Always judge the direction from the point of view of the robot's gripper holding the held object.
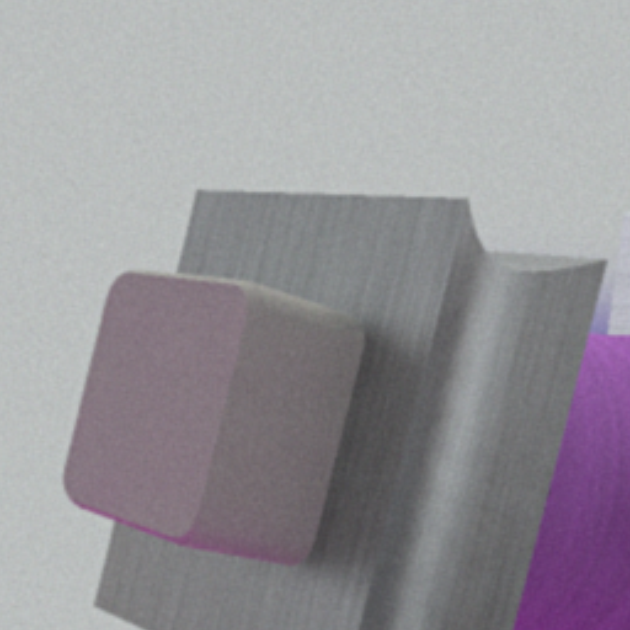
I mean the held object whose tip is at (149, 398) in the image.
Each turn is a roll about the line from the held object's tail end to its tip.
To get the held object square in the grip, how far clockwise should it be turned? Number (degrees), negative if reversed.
4
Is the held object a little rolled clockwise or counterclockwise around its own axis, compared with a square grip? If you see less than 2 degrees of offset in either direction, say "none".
counterclockwise
